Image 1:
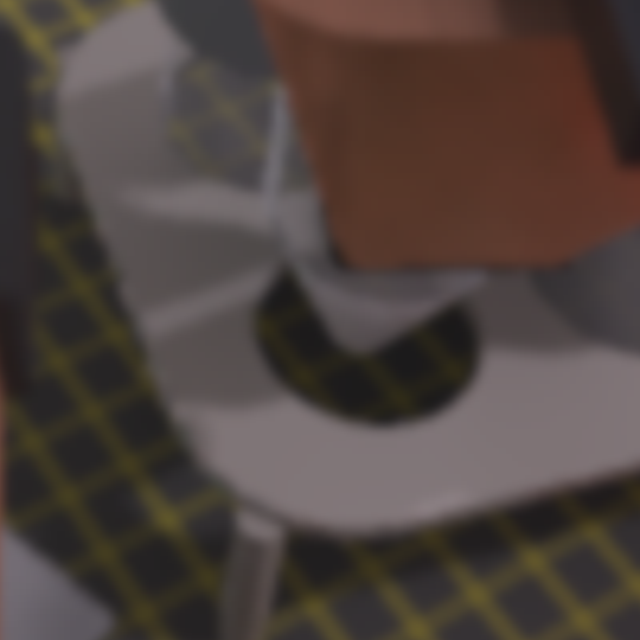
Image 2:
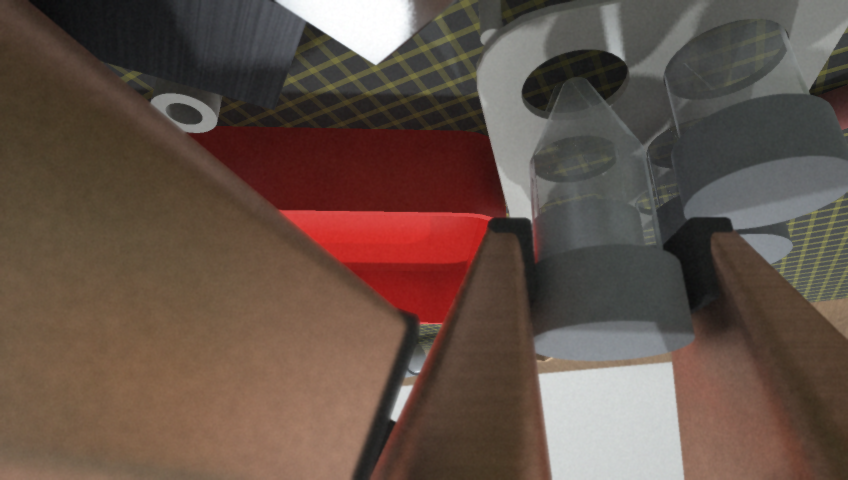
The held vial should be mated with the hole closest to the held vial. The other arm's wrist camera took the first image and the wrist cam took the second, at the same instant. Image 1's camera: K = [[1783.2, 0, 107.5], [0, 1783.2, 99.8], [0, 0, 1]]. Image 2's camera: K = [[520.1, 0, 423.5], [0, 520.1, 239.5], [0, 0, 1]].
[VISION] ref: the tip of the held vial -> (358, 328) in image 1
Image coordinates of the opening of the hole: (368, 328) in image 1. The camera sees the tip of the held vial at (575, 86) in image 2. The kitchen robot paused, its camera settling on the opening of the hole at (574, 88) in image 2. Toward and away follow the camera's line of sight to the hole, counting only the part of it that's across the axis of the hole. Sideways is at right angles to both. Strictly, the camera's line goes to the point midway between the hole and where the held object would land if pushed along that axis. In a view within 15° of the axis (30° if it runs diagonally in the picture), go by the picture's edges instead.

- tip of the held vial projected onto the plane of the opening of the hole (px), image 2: (575, 85)
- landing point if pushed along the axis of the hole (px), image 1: (358, 329)
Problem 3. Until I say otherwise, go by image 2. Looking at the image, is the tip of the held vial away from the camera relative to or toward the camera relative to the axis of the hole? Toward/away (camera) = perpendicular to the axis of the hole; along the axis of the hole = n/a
toward
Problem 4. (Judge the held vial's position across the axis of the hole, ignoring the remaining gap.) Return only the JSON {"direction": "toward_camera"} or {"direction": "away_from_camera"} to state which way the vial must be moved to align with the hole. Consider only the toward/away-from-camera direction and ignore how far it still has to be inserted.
{"direction": "away_from_camera"}
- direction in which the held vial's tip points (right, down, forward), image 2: [0.03, -0.90, 0.43]
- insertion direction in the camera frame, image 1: [-0.04, 0.68, 0.73]
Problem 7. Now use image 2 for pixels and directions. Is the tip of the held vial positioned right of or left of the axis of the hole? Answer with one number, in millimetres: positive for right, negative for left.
+0.3
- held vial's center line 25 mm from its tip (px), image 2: (586, 175)
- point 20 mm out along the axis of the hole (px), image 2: (584, 158)
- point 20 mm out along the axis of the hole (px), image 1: (397, 210)
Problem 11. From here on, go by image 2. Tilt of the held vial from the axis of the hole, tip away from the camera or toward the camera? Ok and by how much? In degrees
1° away
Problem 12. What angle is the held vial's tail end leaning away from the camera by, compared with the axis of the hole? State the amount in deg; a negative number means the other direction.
-1
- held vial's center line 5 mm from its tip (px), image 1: (365, 301)
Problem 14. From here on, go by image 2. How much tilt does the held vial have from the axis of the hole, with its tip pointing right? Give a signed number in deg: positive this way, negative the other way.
+1
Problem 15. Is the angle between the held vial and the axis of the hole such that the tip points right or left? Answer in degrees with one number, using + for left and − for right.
-1
